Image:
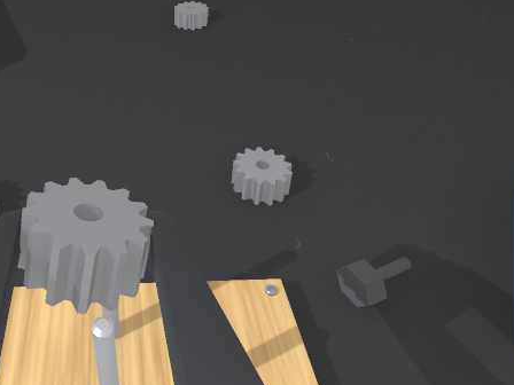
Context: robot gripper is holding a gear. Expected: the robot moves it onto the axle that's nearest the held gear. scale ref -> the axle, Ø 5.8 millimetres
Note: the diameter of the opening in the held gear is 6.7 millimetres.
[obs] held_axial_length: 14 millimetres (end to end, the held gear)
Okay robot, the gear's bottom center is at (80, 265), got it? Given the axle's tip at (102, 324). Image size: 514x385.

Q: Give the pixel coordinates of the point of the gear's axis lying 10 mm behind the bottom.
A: (86, 228)

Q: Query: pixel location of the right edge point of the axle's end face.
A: (108, 323)

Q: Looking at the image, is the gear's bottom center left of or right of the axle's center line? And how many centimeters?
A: left, 0.3 cm

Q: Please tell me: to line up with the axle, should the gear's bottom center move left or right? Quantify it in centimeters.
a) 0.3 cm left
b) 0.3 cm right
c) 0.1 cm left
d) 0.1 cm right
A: b

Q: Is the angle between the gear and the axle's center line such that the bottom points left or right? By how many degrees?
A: left, 13 degrees

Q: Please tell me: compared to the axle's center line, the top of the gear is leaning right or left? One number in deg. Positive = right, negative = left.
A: 13

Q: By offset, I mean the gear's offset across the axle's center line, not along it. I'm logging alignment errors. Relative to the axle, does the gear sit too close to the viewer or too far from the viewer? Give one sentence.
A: It sits too close to the viewer.

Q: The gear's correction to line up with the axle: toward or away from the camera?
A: Away

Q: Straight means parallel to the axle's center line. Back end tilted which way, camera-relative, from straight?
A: Away from the camera.

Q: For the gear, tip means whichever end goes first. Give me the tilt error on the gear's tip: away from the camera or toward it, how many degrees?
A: Toward the camera, 11°

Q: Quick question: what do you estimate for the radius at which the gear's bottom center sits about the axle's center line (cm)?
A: 0.4 cm
